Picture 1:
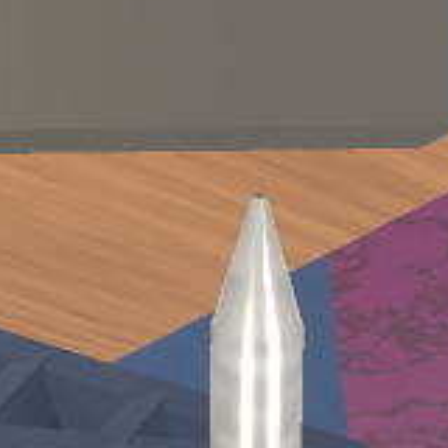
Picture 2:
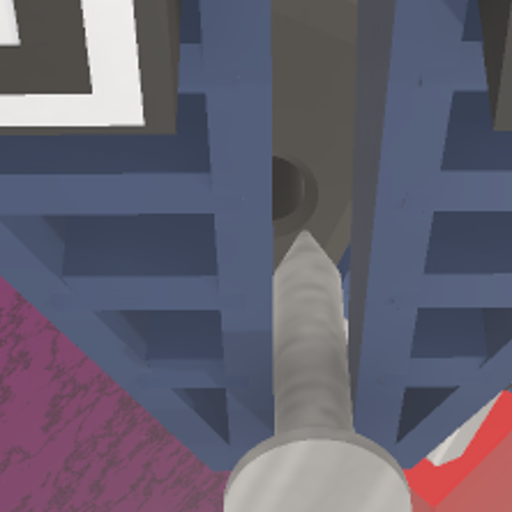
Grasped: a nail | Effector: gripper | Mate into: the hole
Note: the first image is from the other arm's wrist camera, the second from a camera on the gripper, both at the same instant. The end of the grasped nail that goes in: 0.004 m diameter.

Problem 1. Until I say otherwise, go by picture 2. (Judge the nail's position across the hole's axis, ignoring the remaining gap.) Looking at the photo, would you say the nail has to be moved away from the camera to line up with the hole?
No

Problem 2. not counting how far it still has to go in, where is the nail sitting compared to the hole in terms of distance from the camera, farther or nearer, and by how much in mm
farther, 1.2 mm

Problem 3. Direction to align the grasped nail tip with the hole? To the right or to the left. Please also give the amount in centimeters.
0.23 cm left

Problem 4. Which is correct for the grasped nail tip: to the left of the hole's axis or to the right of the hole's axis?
right

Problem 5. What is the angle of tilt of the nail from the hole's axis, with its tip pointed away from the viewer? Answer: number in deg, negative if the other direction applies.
1
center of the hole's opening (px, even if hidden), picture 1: x=252, y=104
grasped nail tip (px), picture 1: x=259, y=195
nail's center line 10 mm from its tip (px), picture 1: x=255, y=411
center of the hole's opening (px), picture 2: x=268, y=194
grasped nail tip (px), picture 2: x=304, y=234
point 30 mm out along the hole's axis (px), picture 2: x=265, y=488
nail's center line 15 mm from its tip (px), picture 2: x=310, y=365
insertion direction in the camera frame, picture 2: [0.01, -0.50, 0.87]
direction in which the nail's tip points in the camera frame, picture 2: [0.00, -0.48, 0.88]
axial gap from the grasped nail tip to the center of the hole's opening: 0.31 cm
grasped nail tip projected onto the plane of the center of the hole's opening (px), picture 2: x=303, y=211
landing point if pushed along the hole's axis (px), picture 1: x=259, y=127
